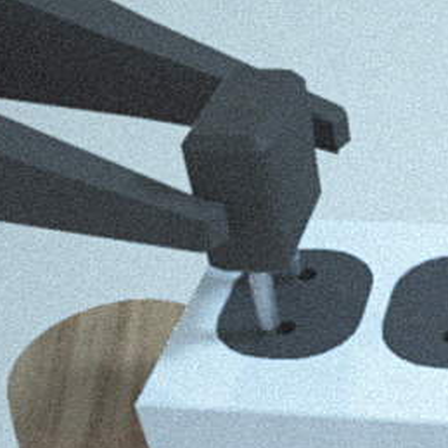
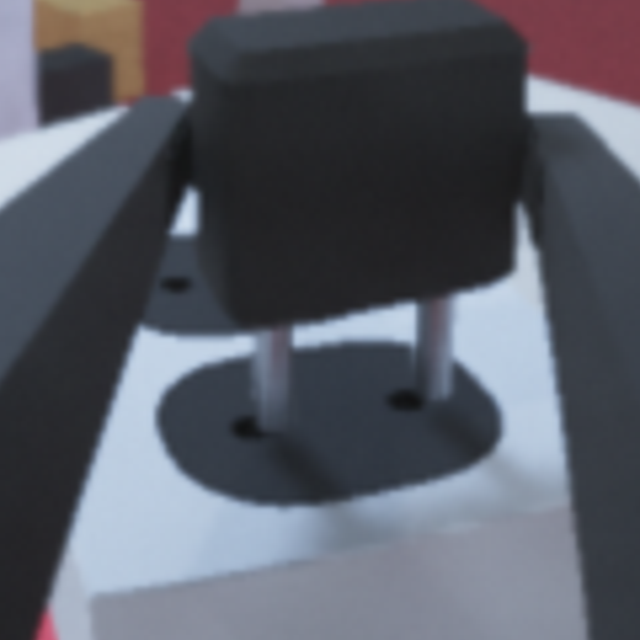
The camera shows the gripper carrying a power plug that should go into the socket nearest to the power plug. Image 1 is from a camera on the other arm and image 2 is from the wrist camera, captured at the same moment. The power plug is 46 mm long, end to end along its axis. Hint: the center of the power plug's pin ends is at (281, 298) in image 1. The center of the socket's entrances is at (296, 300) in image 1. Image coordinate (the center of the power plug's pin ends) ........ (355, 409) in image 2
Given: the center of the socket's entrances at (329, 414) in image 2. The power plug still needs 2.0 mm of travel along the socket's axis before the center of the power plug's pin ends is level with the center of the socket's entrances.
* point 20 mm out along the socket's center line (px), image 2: (334, 263)
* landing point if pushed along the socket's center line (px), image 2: (354, 423)
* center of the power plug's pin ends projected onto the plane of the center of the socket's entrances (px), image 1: (282, 305)

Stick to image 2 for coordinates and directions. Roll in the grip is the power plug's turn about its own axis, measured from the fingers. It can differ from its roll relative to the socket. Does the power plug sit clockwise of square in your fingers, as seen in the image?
No

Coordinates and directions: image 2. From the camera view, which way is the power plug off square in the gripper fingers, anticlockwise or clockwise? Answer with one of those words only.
anticlockwise

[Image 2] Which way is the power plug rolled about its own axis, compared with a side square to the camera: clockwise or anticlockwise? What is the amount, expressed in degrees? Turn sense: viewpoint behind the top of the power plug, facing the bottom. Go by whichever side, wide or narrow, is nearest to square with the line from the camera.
anticlockwise, 21°

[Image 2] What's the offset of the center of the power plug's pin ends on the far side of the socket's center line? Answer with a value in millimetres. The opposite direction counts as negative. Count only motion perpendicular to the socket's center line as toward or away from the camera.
-2

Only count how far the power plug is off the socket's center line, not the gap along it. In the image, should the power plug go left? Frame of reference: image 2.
Yes

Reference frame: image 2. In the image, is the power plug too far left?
No

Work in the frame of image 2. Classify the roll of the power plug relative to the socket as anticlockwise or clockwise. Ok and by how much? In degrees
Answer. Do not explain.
anticlockwise, 1°

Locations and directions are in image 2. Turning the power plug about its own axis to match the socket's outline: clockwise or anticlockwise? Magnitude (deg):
clockwise, 1°

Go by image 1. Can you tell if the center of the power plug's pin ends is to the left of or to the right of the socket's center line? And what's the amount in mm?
left, 3 mm

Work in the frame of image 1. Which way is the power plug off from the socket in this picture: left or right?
left
